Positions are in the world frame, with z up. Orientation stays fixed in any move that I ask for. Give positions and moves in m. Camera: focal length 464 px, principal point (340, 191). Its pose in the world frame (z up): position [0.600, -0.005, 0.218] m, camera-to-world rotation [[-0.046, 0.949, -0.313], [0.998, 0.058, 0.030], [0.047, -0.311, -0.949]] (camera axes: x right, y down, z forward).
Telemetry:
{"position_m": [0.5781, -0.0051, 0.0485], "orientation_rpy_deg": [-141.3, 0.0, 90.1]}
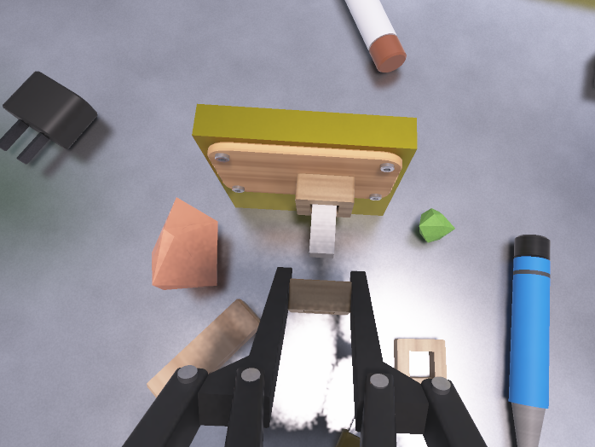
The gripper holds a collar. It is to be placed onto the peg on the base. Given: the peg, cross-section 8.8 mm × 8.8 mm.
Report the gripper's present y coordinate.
-0.0051
